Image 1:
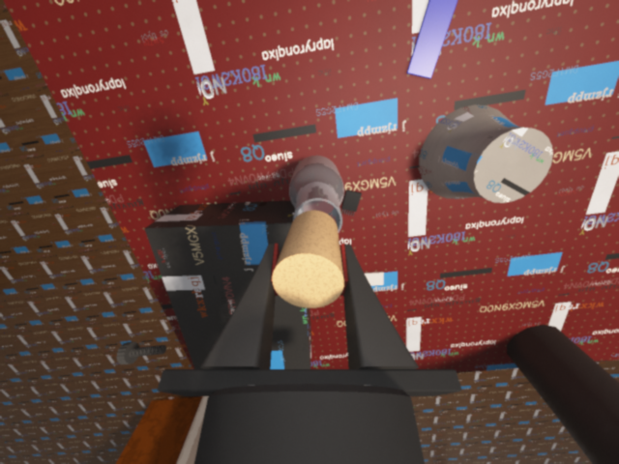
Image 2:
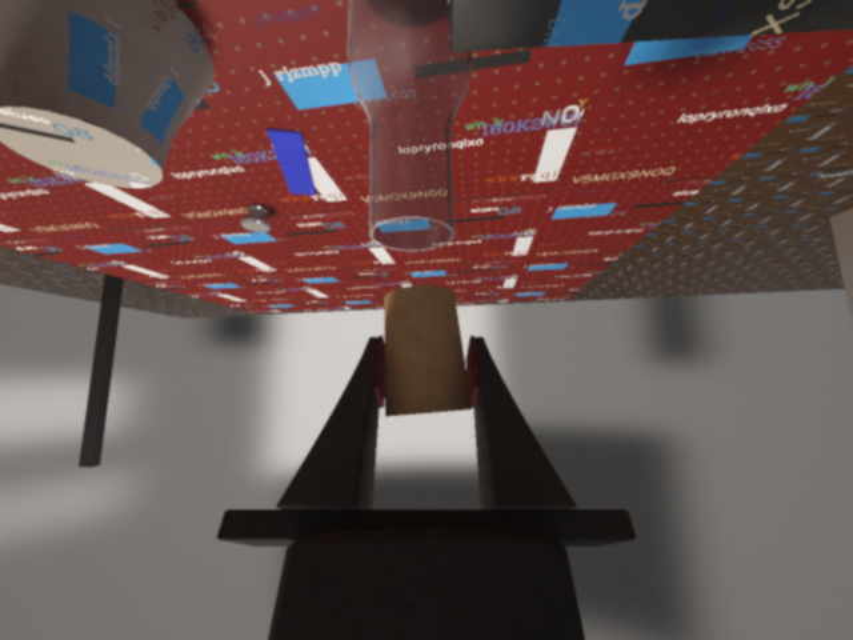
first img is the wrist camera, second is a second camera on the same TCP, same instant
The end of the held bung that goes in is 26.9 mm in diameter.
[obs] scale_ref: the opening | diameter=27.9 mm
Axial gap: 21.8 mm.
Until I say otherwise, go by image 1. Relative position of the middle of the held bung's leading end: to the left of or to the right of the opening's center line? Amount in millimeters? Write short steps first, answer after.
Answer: Leading end at (314, 231), opening at (317, 221)
Gap along the axis ≈ 21.8 mm
Pushed straight in, it lands at (314, 216)
Its miss has a component of 3.5 px left
Scale that way ≈ 1.62 px/mm
Offset = 3.5 / 1.62 = 2.2 mm
Answer: 2.2 mm left
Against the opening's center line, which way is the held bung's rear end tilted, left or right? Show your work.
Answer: Leading end at (314, 231)
30 mm back along its center line: (309, 266)
If it were straight, that would be at (314, 261)
The difference has a component of 4.8 px left
At about 2.33 px/mm, that's 4.8 / 2.33 = 2.1 mm
Its rear end leans asin(2.1 / 30) = 4° that way, so its leading end points right
Answer: left
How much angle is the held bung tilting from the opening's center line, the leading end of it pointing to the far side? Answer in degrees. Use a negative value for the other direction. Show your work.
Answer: If it were straight, the held bung would be seen about 25° from end-on
It's seen about 31° from end-on
Its rear end leans 31 - 25 = 6° to the far side, so its leading end points to the near side
Answer: -6
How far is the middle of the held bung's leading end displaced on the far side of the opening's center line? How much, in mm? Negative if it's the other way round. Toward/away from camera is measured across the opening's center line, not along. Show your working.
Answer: Image 1: leading end at (314, 231), opening at (317, 221)
Image 2: leading end at (419, 297), opening at (412, 236)
Let g be the gap along the axis, d the offset away from image 1's camera, and s the offset to the right in image 1
s ≈ -2.2 mm
In image 1 it looks 5.0 mm out along the axis: 0.39 g + 0.92 d + 0.02 s = 5.0
In image 2 it looks 21.5 mm out along the axis: 0.92 g - 0.39 d + 0.03 s = 21.5
Solving: g = 21.8 mm, d = -3.8 mm
Answer: -3.8
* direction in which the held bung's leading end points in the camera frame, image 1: [0.08, -0.51, 0.85]
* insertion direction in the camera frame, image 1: [0.02, -0.42, 0.91]
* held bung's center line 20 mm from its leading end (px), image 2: (423, 352)
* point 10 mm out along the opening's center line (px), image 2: (412, 262)
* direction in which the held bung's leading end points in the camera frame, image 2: [-0.08, -0.96, 0.26]
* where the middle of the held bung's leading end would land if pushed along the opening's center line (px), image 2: (418, 239)
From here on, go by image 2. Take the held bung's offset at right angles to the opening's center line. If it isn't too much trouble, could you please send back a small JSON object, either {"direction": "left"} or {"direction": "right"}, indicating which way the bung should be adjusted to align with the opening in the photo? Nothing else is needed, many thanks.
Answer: {"direction": "left"}
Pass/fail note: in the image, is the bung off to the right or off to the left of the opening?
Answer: Off to the right
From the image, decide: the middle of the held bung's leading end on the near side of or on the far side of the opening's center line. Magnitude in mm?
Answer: 3.5 mm to the far side
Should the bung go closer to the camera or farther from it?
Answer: Closer
